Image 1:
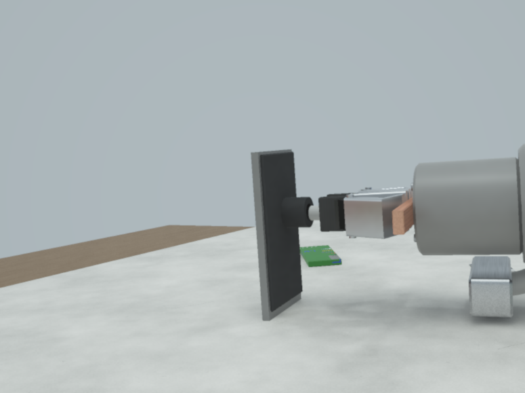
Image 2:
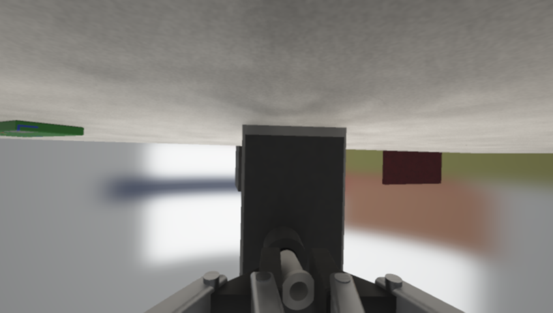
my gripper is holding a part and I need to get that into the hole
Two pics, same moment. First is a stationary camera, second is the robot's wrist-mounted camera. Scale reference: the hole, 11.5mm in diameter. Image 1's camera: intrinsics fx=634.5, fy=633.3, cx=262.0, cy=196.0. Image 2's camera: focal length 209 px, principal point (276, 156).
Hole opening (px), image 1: (309, 212)
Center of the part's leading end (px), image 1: (311, 212)
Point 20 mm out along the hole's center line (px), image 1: (338, 211)
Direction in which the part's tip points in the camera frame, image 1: [-0.87, 0.01, 0.50]
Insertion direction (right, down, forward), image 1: [-0.91, 0.03, 0.41]
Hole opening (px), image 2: (285, 260)
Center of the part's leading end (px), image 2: (286, 260)
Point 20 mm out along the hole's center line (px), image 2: (291, 287)
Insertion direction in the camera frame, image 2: [-0.06, -0.01, 1.00]
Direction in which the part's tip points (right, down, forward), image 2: [-0.16, 0.01, 0.99]
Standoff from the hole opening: 1.7 mm
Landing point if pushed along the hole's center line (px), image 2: (285, 258)
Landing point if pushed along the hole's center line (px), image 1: (309, 213)
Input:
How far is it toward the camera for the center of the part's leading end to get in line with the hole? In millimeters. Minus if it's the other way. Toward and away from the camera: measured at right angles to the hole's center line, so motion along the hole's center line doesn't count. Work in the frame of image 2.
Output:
-0.6
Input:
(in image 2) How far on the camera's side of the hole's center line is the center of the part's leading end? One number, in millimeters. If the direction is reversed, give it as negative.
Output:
0.6
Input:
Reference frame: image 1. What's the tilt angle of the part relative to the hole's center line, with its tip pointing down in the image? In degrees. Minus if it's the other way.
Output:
-1.4
